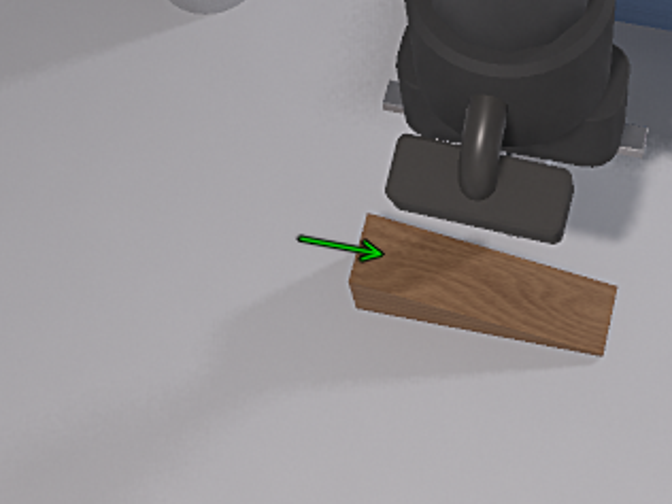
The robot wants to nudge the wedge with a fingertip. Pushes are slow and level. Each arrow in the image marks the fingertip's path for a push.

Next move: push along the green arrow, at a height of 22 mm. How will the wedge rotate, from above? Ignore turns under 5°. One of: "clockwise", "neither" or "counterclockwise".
neither
